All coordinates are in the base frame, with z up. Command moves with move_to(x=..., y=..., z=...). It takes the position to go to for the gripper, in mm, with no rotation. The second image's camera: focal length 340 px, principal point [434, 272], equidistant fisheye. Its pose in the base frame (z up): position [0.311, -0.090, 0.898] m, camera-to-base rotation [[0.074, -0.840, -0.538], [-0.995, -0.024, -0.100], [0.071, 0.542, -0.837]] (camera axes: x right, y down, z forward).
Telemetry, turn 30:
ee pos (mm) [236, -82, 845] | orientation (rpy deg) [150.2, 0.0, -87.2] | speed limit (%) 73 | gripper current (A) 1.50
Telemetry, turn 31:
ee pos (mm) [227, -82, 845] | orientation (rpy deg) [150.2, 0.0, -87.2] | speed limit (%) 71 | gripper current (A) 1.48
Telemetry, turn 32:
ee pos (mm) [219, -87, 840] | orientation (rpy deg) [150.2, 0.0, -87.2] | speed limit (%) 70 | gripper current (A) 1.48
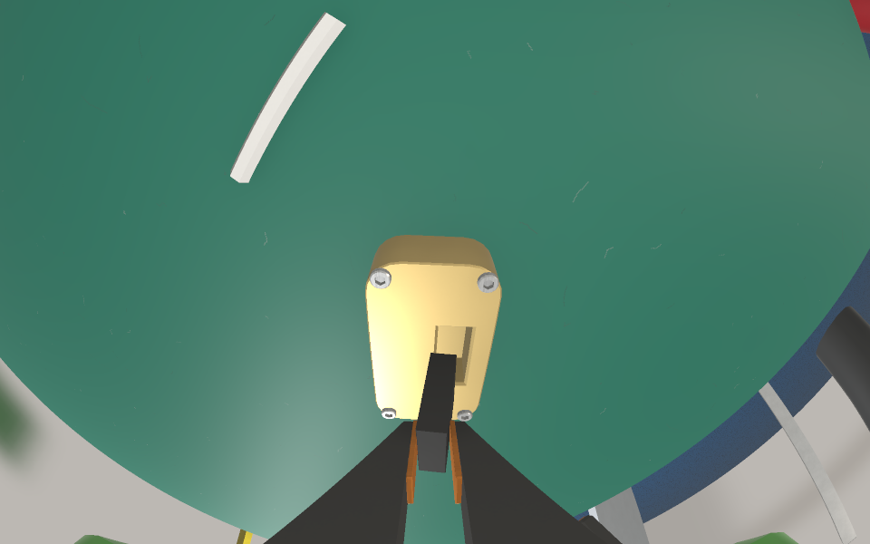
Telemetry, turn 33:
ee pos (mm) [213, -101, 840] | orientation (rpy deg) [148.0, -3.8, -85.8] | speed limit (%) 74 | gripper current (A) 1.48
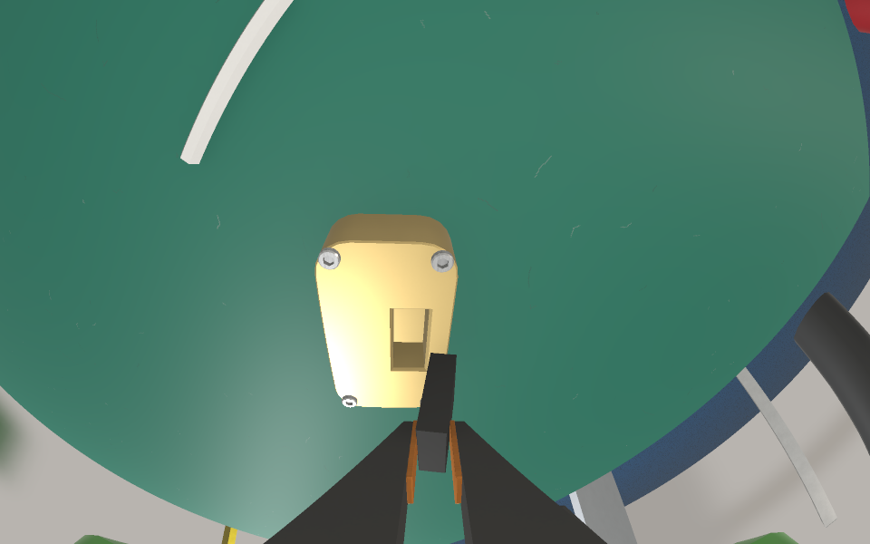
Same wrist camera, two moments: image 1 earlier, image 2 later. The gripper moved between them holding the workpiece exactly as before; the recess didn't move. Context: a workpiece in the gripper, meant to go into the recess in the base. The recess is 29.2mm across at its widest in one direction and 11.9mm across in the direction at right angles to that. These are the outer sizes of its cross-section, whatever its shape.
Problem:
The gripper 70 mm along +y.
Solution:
move_to(x=213, y=-31, z=840)
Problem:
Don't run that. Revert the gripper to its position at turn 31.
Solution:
move_to(x=227, y=-82, z=845)
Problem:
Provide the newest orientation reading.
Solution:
[148.0, -3.8, -85.8]
